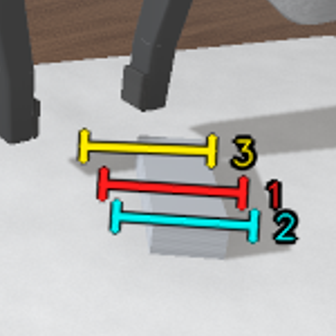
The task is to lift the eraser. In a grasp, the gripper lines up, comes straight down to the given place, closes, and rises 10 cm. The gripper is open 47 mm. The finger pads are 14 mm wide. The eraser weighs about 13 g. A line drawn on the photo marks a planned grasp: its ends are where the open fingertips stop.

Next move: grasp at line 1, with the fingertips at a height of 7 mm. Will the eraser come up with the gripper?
Yes.
